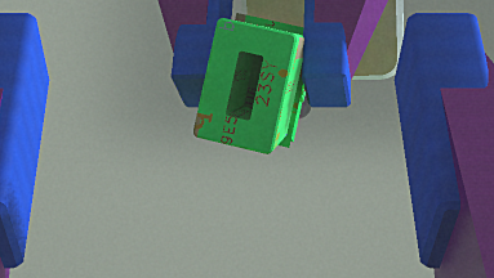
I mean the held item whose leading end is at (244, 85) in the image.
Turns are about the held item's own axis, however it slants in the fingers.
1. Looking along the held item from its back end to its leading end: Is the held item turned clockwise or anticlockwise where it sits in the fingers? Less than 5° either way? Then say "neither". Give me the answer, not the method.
Anticlockwise
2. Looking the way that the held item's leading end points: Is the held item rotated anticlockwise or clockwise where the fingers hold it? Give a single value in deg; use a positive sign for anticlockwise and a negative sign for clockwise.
13
